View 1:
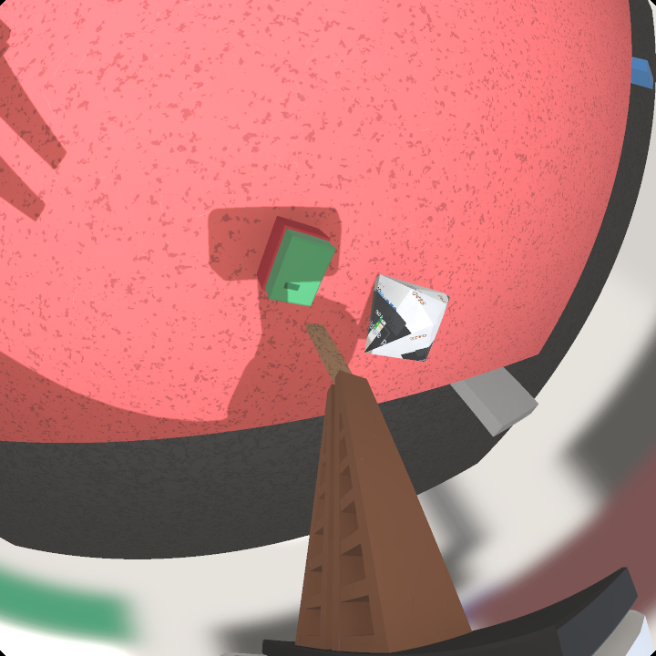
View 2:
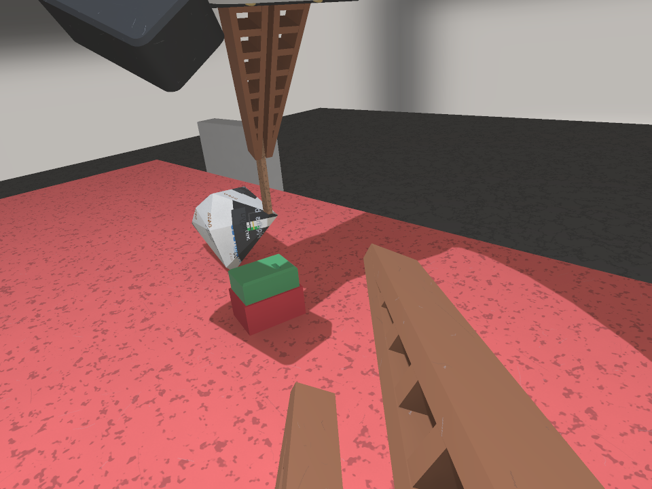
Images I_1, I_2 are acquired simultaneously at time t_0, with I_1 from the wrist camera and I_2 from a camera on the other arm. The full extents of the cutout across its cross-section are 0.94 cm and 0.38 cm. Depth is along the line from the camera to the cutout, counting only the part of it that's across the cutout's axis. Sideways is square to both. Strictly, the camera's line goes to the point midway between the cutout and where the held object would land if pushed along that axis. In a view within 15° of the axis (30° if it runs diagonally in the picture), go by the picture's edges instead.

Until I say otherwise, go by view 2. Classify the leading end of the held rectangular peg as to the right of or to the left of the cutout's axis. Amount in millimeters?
0.1 mm left

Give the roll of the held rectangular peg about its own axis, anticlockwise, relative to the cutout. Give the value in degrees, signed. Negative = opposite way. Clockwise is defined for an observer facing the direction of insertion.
0

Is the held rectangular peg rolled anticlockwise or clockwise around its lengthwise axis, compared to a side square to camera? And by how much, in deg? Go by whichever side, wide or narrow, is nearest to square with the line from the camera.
Unclear from this view: somewhere between 17 degrees anticlockwise and 53 degrees anticlockwise. A closer look or another angle would help.

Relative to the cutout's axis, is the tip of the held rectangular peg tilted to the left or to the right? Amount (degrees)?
0 degrees

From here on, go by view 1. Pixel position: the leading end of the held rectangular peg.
x=314, y=326

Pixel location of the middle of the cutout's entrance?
x=292, y=286

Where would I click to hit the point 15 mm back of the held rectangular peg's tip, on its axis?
x=325, y=345

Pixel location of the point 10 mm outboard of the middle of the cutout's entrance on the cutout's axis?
x=296, y=295

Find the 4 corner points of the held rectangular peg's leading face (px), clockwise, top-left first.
x=307, y=322, x=323, y=324, x=320, y=329, x=305, y=327

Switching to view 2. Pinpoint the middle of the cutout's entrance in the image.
x=275, y=265

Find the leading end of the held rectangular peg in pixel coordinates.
x=267, y=212

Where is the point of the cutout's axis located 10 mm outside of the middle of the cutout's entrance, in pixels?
x=274, y=253

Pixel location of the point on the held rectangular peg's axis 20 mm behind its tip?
x=264, y=183

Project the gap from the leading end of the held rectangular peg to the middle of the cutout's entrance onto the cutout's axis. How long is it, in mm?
40.5 mm

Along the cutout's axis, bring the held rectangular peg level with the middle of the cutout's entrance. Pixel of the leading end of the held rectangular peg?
x=275, y=265

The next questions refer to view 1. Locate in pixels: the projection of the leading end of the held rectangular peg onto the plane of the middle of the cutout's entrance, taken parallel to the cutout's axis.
x=292, y=286

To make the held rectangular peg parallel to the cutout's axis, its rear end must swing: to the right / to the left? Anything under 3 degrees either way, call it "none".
none
